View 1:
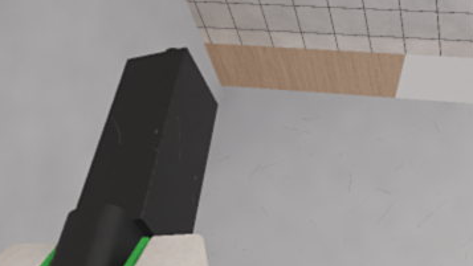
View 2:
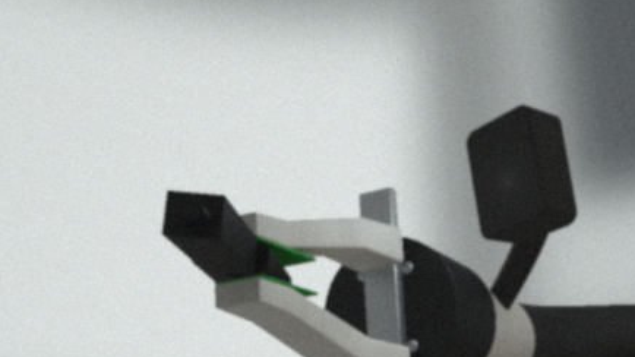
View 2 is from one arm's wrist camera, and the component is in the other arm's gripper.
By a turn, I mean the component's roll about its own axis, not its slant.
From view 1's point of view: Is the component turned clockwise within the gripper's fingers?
no
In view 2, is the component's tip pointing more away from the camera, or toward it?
toward
